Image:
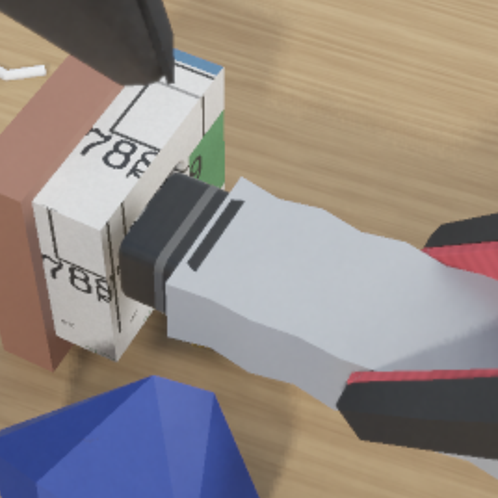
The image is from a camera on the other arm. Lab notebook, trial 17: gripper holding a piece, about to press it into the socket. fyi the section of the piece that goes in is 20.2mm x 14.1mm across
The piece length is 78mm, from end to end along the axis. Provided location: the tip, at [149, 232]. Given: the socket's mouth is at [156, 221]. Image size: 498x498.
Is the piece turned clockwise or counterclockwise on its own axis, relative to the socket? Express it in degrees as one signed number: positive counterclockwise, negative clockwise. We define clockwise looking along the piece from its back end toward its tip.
-2

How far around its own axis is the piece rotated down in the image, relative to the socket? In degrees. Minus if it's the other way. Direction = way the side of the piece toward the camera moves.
-2

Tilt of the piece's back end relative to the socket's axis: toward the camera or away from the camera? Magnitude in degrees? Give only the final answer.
0 degrees

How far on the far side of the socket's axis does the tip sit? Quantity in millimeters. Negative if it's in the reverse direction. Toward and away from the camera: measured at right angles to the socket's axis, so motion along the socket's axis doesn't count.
-17.7

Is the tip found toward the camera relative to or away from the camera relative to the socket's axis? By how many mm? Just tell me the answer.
toward, 17.7 mm

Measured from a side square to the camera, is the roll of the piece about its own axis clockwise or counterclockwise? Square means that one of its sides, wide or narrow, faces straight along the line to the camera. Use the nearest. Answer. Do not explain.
clockwise

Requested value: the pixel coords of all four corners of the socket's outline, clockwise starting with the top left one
[183, 156], [185, 208], [129, 286], [124, 236]

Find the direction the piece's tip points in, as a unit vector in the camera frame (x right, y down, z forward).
[-0.90, -0.36, 0.26]

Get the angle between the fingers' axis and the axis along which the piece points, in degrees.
36 degrees

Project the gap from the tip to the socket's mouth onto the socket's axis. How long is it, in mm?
6.0 mm

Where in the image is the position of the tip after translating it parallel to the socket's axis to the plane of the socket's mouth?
[118, 219]
